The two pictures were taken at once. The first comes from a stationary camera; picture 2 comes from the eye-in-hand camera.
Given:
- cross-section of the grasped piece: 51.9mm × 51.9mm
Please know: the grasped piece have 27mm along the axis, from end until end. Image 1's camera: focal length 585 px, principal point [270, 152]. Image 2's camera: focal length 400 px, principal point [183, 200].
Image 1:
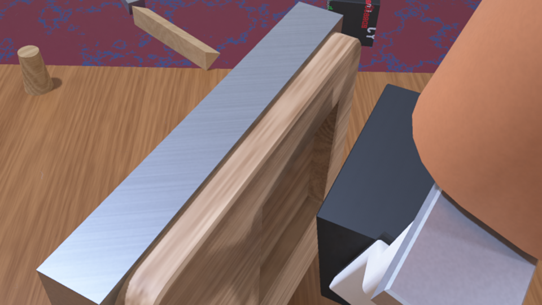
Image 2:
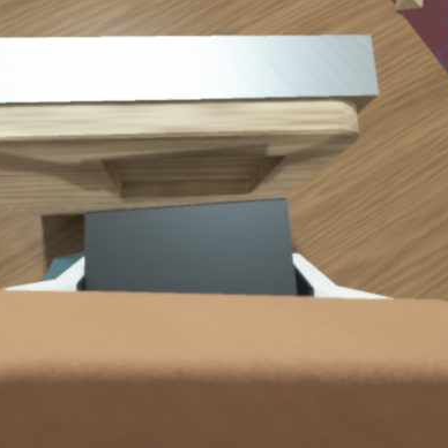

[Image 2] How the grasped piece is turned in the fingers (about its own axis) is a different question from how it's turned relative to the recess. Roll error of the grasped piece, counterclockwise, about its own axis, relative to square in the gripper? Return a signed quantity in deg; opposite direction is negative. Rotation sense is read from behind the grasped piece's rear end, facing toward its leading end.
+6.7
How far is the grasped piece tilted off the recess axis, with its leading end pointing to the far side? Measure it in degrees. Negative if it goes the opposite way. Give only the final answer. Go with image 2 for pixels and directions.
+2.8
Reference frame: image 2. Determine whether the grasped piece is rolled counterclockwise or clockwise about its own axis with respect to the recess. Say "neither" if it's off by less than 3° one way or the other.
counterclockwise
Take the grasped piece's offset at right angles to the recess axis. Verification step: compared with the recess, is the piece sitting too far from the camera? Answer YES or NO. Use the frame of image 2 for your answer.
NO
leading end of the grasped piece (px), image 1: [352, 193]
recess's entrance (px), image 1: [298, 204]
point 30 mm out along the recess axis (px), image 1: [378, 238]
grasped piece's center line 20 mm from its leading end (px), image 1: [412, 215]
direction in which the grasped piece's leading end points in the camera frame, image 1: [-0.88, -0.32, 0.34]
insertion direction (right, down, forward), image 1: [-0.88, -0.36, 0.31]
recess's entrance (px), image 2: [189, 180]
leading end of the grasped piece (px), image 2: [194, 222]
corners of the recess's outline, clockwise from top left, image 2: [100, 160], [286, 155], [249, 194], [121, 197]
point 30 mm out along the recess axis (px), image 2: [193, 263]
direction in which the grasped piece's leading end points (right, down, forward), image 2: [-0.04, -0.97, 0.24]
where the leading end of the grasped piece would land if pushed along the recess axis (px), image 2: [192, 168]
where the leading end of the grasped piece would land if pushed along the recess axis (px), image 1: [301, 172]
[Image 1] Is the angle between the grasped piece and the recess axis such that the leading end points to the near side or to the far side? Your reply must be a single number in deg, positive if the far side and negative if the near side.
+2.2
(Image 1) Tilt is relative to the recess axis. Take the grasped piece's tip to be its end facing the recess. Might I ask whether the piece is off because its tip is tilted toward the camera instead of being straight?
No
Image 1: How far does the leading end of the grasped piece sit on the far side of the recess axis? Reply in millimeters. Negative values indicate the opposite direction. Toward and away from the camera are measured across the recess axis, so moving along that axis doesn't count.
-12.6
